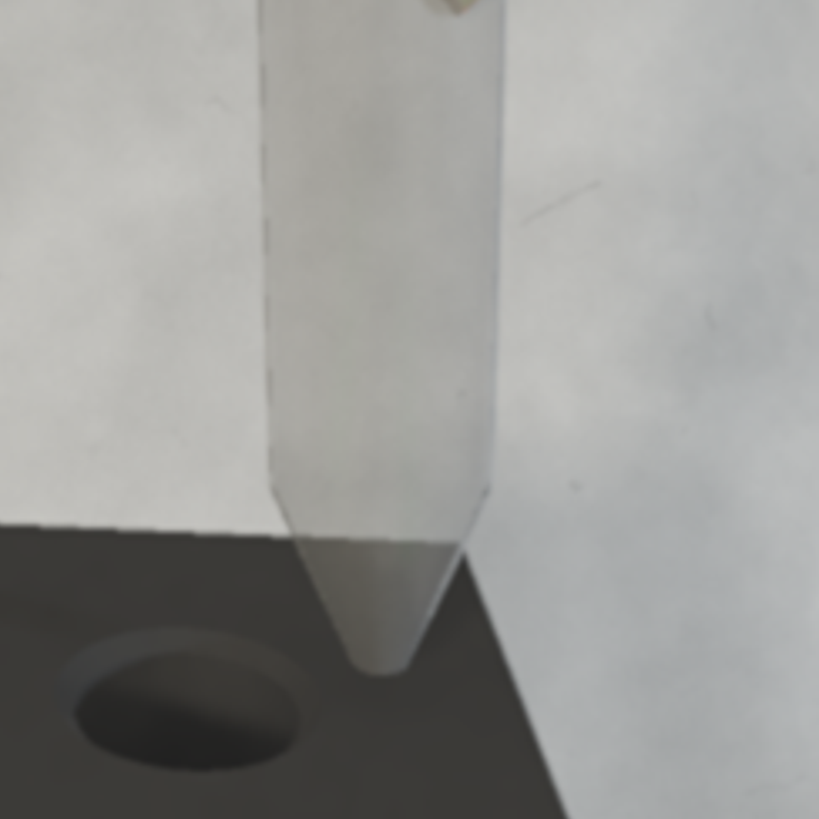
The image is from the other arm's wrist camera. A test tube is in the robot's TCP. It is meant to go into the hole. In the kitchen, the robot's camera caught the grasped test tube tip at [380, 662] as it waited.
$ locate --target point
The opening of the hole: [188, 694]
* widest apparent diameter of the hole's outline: 228 px
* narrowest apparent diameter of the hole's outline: 121 px
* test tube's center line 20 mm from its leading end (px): [380, 403]
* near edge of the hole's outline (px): [175, 758]
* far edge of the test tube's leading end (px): [380, 650]
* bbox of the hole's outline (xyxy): [74, 637, 302, 759]
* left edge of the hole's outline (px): [75, 682]
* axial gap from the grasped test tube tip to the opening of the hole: 3.0 mm
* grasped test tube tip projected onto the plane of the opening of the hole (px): [375, 697]
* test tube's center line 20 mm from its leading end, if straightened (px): [412, 411]

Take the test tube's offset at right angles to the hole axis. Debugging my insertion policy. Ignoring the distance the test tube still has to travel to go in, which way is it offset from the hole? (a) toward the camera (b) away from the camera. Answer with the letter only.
b

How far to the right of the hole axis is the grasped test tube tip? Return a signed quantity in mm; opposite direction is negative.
+13.8

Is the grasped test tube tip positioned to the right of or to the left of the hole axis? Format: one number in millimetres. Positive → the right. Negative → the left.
+13.8

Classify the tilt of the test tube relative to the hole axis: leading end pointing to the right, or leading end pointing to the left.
right

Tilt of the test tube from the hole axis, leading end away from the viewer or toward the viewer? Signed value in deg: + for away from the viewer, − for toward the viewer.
-4

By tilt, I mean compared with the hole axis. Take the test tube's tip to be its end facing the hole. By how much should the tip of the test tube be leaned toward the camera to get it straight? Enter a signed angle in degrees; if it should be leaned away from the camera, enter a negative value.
-4°
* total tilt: 7°
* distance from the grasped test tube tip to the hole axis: 14.0 mm
